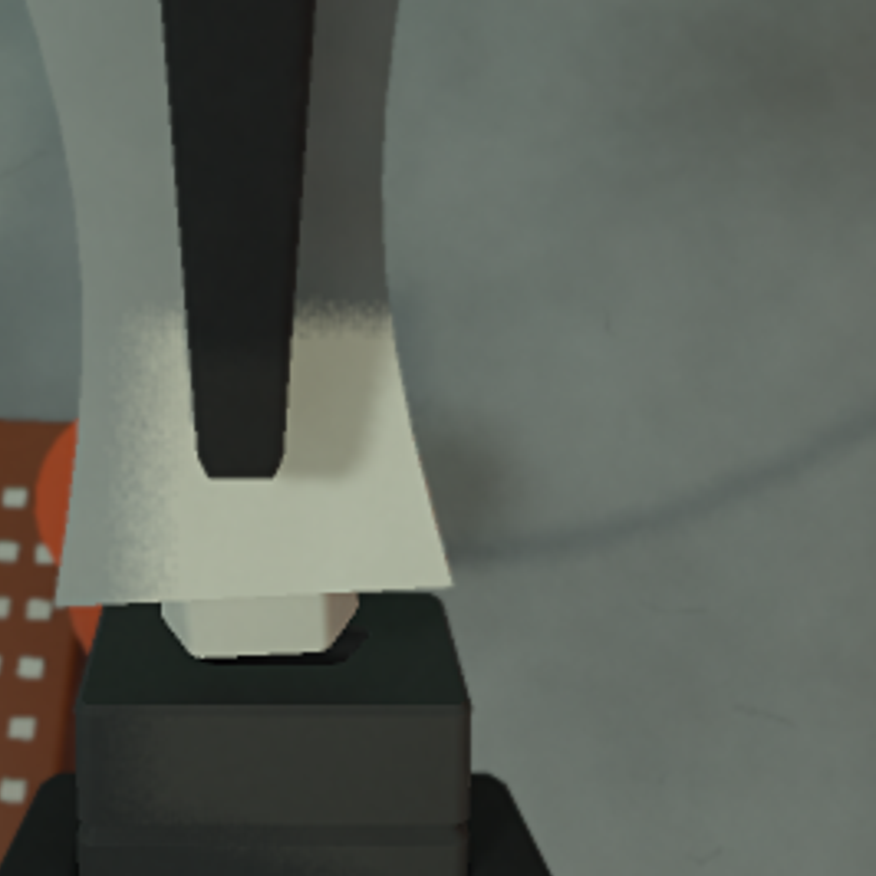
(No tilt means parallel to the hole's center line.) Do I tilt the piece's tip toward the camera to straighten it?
Yes.

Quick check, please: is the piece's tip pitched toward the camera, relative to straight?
No

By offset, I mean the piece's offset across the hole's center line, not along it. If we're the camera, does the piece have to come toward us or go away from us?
away from us

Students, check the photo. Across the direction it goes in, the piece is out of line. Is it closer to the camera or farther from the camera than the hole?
Closer

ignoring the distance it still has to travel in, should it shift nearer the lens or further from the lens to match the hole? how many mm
further from the lens, 4.9 mm

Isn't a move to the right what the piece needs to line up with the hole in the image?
Yes

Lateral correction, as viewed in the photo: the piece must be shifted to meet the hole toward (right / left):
Right

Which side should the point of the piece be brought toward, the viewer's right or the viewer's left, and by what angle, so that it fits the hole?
The viewer's left, 3°
